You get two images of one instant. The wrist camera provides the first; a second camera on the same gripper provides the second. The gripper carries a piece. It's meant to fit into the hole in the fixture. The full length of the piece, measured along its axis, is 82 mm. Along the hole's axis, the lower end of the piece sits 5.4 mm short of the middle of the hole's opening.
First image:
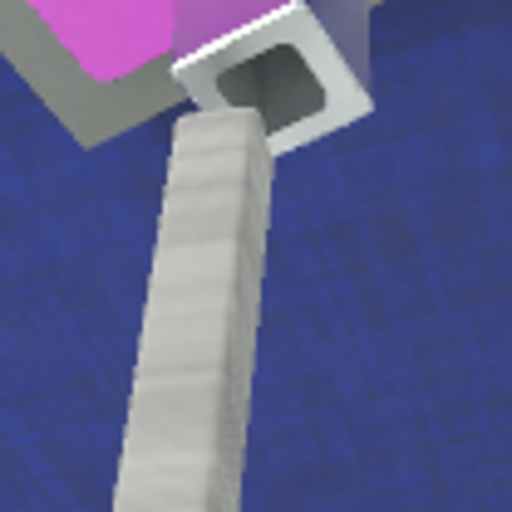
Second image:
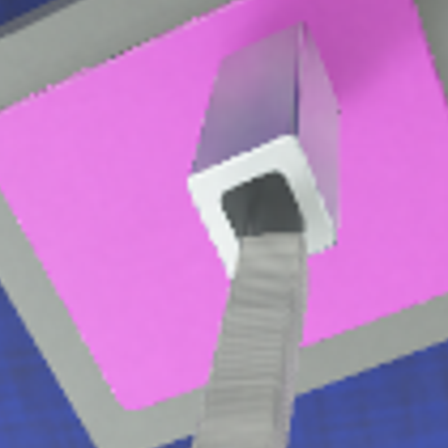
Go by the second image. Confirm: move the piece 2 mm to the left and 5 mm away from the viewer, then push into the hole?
Not yet. That move goes the wrong way. Tilt the piece's back end 2.0° to the right and 3.4° toward the viewer, pivoting on its leading end. Turn it 18.7° anticlockwise, as seen from its back end. Move the piece 2 mm to the left and 5 mm toward the viewer. Then push it straight in.
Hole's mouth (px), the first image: [272, 91]
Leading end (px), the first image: [225, 145]
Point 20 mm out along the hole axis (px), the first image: [271, 228]
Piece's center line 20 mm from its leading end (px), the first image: [207, 281]
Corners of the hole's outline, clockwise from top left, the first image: [209, 78], [290, 38], [335, 104], [256, 141]
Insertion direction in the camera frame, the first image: [0.04, -0.82, 0.57]
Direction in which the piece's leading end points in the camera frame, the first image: [0.10, -0.80, 0.60]
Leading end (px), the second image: [275, 267]
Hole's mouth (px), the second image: [263, 213]
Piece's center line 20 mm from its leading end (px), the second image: [260, 342]
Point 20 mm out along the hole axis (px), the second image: [254, 275]
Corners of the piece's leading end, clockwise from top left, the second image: [238, 236], [305, 233], [310, 296], [245, 299]
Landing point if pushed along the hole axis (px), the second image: [276, 250]
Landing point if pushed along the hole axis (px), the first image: [226, 111]

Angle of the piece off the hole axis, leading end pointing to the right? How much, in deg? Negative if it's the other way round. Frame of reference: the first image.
3.5
